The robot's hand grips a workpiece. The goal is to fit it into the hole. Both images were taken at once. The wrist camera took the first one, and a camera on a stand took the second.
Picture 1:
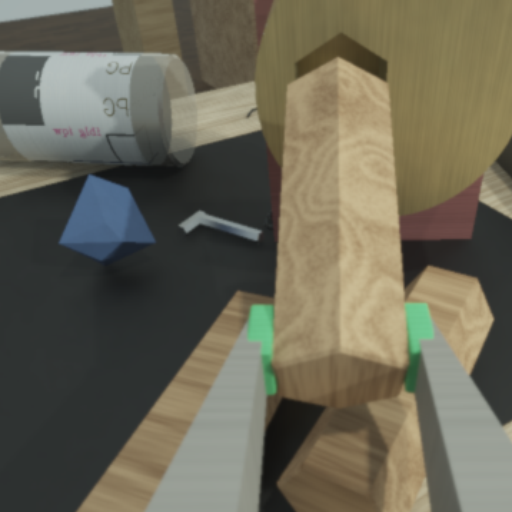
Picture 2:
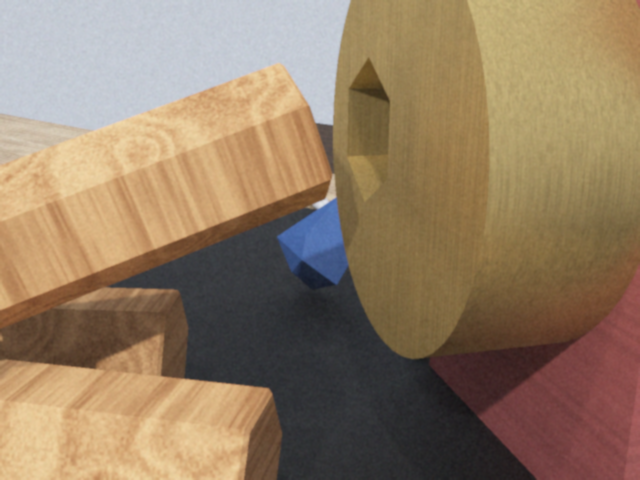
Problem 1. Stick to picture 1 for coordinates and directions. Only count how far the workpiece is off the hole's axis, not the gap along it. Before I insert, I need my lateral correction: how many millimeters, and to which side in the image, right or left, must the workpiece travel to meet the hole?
1.5 mm, right
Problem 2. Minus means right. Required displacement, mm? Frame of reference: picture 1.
-1.5 mm
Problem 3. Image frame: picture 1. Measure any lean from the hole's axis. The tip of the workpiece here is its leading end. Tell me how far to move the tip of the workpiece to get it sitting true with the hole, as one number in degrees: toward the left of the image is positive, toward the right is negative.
3°
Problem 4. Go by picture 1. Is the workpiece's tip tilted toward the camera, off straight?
Yes.
